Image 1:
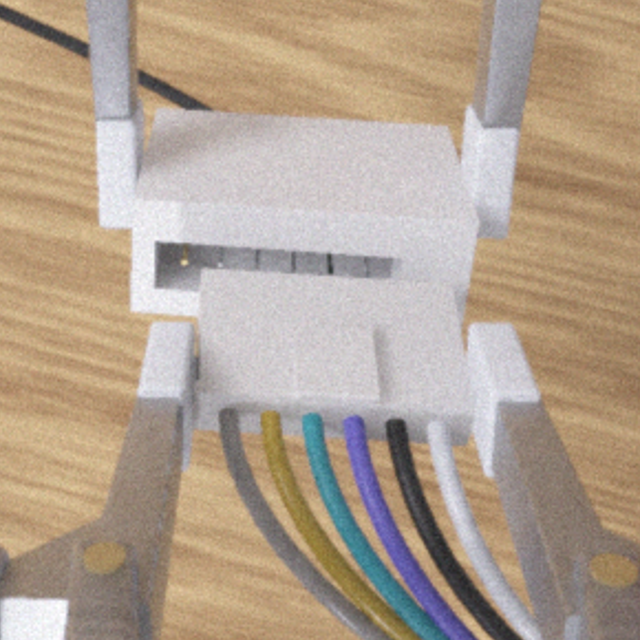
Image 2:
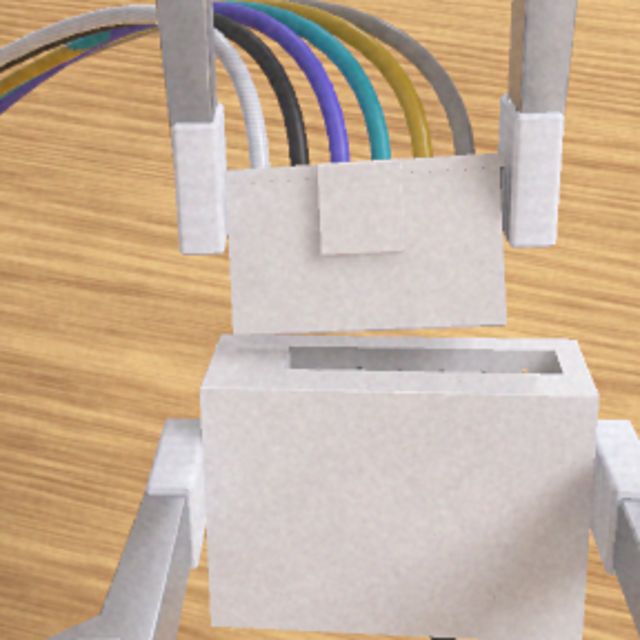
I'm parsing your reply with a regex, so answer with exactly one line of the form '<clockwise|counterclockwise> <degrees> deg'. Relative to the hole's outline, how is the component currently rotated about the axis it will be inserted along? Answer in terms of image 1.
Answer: clockwise 2 deg
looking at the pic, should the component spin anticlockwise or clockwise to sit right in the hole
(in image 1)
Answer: anticlockwise
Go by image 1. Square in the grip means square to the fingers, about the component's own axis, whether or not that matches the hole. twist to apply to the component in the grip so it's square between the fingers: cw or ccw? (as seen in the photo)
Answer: ccw
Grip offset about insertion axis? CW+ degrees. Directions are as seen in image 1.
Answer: +7°
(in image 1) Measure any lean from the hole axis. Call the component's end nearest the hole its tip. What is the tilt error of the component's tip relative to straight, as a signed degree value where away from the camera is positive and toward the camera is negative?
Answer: -18°
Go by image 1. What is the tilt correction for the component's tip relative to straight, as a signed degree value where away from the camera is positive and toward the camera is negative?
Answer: +18°
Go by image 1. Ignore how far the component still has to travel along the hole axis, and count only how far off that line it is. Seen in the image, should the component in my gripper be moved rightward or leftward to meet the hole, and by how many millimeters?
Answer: Leftward, 7.5 mm
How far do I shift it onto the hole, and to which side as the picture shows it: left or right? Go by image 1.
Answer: 7.5 mm to the left
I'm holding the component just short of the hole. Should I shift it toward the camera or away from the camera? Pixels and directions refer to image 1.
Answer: I should shift it toward the camera.
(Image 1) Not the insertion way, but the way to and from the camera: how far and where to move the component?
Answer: 1.0 mm closer to the camera
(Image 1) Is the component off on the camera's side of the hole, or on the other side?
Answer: the other side
